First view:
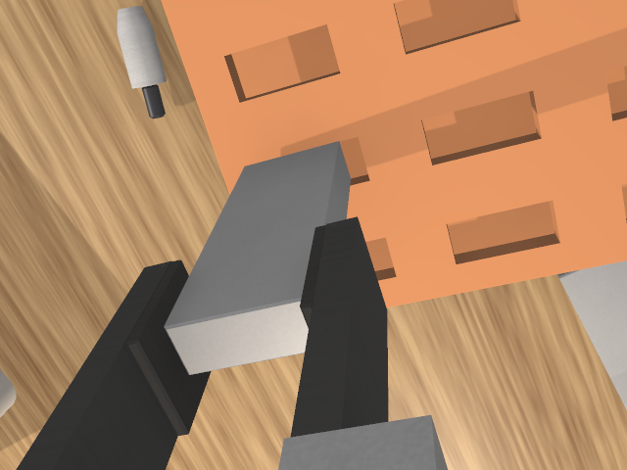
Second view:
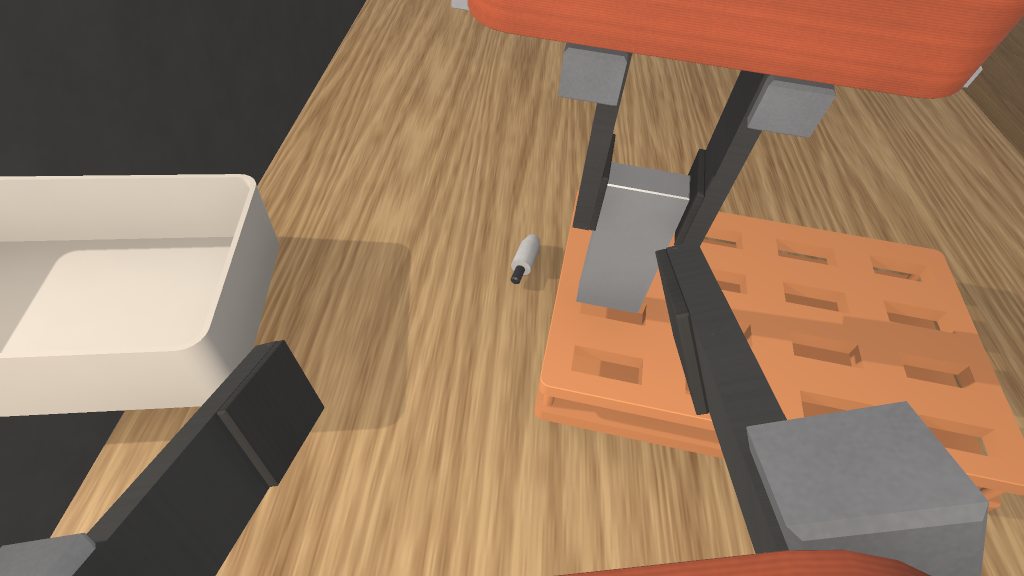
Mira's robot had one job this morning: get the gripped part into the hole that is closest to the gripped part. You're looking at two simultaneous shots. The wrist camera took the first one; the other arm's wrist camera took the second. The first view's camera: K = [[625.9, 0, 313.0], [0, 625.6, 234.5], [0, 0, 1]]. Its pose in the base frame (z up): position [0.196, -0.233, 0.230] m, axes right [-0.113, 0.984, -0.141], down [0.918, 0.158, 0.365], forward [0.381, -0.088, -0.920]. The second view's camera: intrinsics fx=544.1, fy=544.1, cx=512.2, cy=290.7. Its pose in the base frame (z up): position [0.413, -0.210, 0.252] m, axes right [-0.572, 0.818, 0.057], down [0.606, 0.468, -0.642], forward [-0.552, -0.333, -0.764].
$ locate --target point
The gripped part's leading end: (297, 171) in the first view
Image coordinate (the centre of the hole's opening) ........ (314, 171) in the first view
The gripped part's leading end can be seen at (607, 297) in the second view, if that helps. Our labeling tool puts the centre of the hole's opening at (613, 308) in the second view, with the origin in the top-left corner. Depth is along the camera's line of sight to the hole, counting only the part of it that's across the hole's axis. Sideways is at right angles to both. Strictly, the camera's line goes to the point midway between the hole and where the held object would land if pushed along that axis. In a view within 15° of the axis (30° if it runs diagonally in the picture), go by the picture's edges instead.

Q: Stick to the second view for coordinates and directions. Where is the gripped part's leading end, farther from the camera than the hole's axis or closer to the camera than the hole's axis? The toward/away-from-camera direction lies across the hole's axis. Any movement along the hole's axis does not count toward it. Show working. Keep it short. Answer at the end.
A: The second view: tip at (607, 297), hole at (613, 308)
The first view: tip at (297, 171), hole at (314, 171)
Let g be the gap along the axis, d the offset away from the second view's camera, and s the offset to the right in the second view
s ≈ -4.0 mm
In the second view it looks 4.1 mm out along the axis: 0.65 g + 0.76 d + 0.01 s = 4.1
In the first view it looks 2.2 mm out along the axis: 0.3 g - 0.78 d - 0.54 s = 2.2
Solving: g = 4.4 mm, d = 1.7 mm
Answer: Farther

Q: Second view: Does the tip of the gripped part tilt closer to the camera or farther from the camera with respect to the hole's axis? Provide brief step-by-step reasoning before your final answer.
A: Tip at (607, 297)
50 mm back along its center line: (631, 229)
If it were straight, that would be at (631, 218)
The difference has a component of 10.7 px closer to the camera
At about 1.68 px/mm, that's 10.7 / 1.68 = 6.4 mm
Its tail end leans asin(6.4 / 50) = 7° that way, so its tip points farther from the camera
Answer: Farther
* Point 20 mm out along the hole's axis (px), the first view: (303, 192)
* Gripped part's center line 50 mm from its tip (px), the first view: (270, 260)
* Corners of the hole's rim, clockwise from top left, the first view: (259, 162), (357, 136), (369, 180), (273, 204)
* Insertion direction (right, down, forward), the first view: [0.14, -0.36, 0.92]
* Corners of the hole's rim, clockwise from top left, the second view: (583, 291), (646, 303), (645, 326), (580, 313)
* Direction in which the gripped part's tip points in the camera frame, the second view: [-0.04, 0.54, 0.84]
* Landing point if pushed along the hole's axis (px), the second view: (606, 303)
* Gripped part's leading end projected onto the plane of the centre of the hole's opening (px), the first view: (300, 167)

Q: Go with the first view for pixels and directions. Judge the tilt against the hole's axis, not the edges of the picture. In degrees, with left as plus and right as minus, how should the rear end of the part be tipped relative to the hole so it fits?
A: +6°

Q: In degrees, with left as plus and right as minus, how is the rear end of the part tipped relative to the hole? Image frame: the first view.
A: -6°
